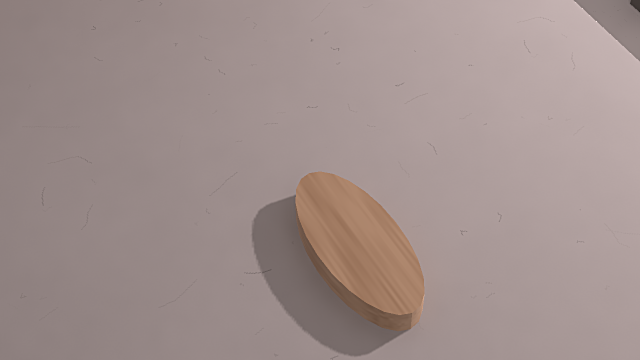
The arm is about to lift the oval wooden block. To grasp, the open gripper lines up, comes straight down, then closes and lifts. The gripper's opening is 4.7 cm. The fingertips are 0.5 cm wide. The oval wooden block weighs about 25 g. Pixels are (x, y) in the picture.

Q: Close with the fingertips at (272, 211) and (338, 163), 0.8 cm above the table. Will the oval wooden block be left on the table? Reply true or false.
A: true
